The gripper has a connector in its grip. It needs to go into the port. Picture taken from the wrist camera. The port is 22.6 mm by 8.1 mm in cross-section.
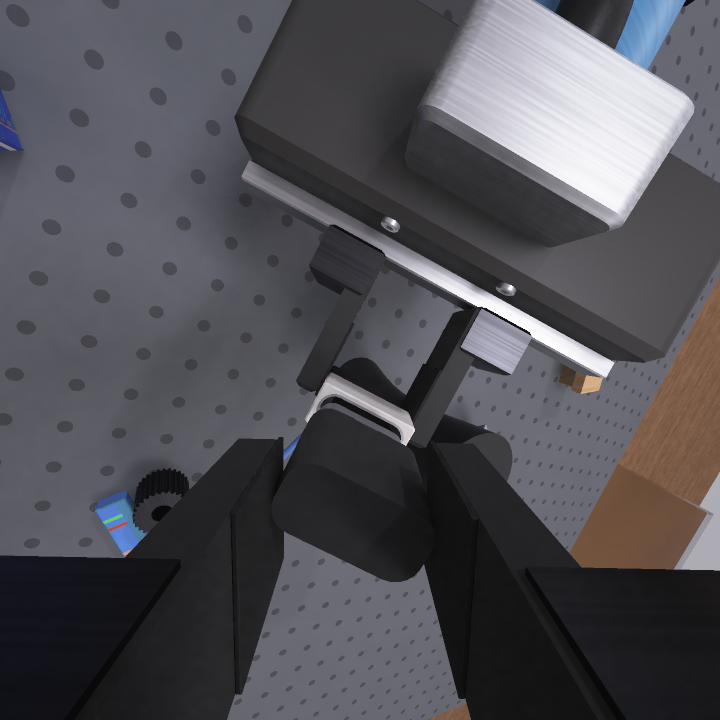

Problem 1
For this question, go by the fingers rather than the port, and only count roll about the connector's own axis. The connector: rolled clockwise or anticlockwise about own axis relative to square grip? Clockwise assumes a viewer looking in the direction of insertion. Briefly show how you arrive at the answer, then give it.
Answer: Across its tip, its midline runs from [320, 410] to [398, 450]
Square in the fingers, that would run from [315, 429] to [403, 432]
So it's rolled about 27° clockwise
=> clockwise
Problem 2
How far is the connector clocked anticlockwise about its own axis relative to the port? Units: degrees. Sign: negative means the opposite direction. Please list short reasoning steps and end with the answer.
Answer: Across its tip, its midline runs from [320, 410] to [398, 450]
Matched to the port, that would run from [320, 410] to [398, 450]
So it's rolled about 0°
=> 0
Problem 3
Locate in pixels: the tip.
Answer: [359, 430]
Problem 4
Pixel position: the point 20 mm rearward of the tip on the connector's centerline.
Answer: [357, 469]
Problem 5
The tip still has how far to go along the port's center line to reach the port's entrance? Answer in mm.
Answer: 4.0 mm
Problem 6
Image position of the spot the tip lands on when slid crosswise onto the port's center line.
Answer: [359, 430]
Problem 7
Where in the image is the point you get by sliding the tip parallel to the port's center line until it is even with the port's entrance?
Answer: [359, 425]
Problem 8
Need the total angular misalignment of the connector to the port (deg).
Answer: 0
